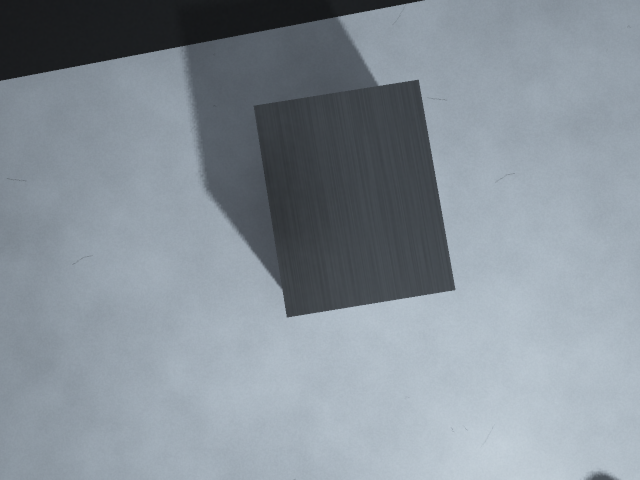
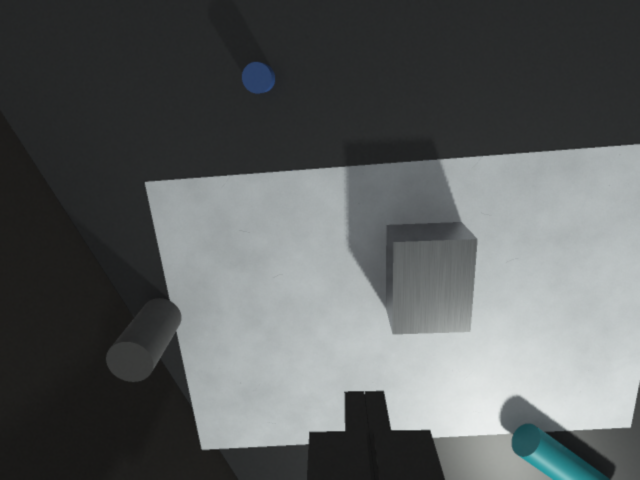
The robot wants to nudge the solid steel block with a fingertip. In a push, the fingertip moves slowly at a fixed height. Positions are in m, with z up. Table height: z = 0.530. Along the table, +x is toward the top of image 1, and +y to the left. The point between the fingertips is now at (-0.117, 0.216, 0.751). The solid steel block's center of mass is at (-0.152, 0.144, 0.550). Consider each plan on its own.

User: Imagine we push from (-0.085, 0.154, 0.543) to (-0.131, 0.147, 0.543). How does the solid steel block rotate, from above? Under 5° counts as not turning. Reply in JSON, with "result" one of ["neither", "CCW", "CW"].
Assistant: {"result": "neither"}

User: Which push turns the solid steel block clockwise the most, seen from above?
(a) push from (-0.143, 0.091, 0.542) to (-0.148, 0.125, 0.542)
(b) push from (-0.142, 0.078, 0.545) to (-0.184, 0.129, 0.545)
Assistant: (b)

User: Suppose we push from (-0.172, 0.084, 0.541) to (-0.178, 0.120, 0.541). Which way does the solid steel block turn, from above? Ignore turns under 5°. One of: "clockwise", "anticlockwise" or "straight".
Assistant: clockwise

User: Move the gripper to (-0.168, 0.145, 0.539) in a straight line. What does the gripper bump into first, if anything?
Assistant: The solid steel block

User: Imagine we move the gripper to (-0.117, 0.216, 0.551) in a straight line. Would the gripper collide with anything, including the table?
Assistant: No.

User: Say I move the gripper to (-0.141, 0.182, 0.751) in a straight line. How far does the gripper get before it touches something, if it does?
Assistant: All the way

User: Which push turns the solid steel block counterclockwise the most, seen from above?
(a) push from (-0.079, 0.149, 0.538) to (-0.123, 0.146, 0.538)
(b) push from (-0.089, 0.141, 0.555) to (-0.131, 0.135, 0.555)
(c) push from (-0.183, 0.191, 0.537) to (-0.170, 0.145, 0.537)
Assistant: (c)

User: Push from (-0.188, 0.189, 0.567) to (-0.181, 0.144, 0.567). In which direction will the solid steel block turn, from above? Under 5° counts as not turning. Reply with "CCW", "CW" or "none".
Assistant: CCW

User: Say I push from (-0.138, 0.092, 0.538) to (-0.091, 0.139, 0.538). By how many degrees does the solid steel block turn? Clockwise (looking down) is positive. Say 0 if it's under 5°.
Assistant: -28

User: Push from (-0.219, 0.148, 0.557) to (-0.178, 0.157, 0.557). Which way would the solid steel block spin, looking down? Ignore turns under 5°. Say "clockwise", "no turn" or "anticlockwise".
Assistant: clockwise
